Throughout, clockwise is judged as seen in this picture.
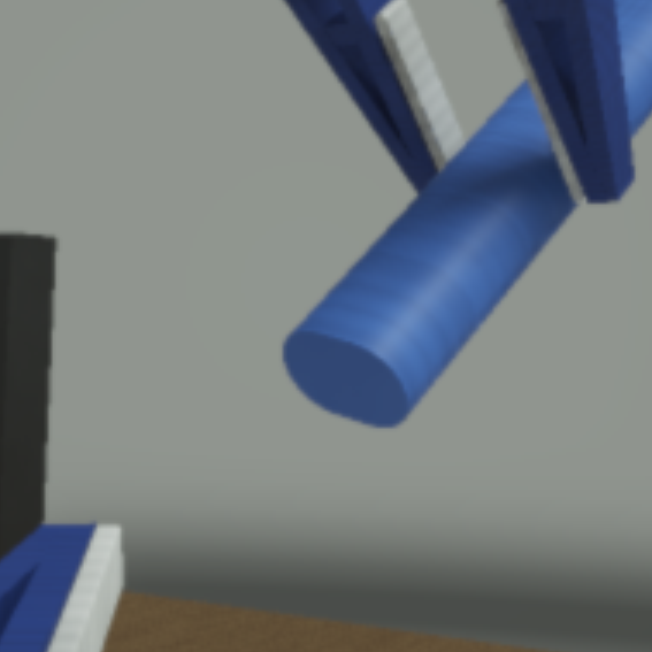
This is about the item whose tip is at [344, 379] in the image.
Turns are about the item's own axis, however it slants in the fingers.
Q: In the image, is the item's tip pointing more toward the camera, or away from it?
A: Toward
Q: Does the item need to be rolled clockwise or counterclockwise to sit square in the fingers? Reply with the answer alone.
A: Counterclockwise
